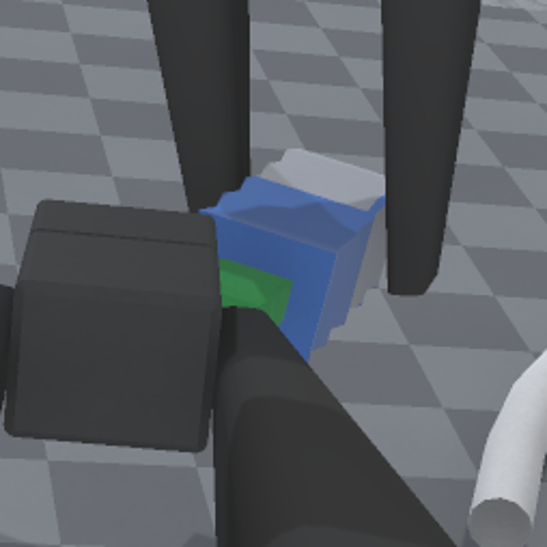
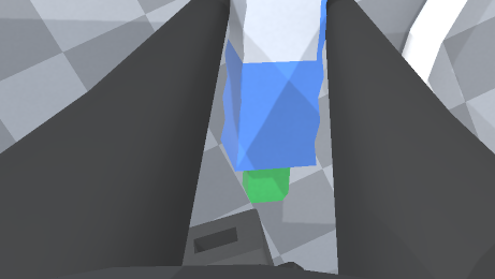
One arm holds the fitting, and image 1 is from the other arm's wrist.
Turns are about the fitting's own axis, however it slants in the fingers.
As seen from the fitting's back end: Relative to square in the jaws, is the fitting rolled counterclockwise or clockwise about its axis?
Counterclockwise

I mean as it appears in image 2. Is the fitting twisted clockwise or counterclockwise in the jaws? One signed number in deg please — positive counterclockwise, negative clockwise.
+16

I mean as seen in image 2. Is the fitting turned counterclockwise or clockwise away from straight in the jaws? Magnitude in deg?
16° counterclockwise

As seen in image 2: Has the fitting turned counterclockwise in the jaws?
Yes
